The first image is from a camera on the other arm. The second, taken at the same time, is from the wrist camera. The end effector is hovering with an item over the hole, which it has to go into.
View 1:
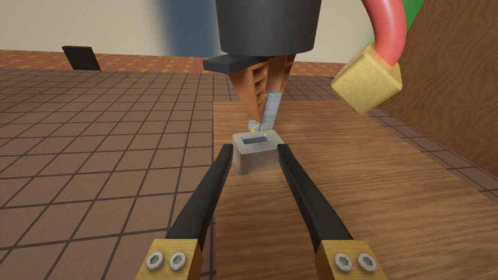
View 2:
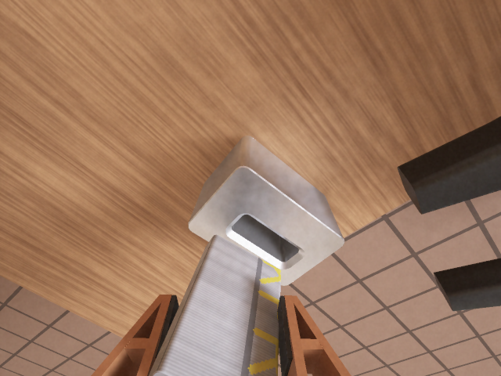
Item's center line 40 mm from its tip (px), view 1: (268, 93)
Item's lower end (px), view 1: (260, 128)
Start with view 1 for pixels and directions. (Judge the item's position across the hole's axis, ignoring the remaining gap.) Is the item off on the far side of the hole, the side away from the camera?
Yes
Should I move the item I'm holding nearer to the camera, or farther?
I should move it nearer.
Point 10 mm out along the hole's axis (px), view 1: (256, 131)
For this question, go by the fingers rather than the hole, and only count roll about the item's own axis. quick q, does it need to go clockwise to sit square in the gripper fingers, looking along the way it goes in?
no
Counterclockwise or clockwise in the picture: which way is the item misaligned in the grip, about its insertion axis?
clockwise
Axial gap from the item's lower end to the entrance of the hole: 8.4 mm
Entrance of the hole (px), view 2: (266, 243)
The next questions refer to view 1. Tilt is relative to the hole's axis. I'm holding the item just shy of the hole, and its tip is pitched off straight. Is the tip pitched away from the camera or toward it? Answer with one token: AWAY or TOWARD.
TOWARD
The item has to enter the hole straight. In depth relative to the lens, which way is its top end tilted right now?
Away from the lens
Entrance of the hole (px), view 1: (255, 138)
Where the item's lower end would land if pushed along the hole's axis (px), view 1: (259, 135)
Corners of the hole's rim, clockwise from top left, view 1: (242, 137), (266, 134), (269, 139), (244, 143)
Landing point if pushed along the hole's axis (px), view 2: (244, 243)
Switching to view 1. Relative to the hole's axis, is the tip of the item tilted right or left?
Left
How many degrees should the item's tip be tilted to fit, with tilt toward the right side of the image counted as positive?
5°
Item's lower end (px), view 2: (243, 260)
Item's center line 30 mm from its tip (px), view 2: (223, 347)
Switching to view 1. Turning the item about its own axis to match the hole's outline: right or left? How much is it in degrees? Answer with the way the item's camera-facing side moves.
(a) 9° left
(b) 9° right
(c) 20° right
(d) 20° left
a
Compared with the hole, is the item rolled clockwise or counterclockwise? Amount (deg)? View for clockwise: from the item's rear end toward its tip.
Counterclockwise, 9°
